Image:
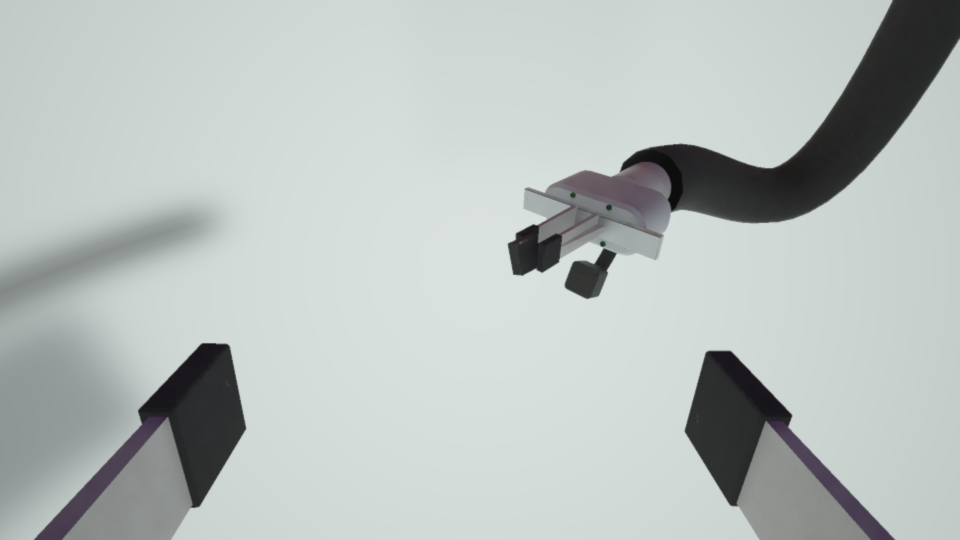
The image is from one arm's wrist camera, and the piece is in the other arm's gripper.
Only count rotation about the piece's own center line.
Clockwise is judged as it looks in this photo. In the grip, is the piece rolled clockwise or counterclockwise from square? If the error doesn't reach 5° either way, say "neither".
Counterclockwise

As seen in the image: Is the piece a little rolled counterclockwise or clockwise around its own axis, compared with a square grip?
Counterclockwise

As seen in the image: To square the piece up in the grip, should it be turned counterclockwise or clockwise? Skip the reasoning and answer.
Clockwise
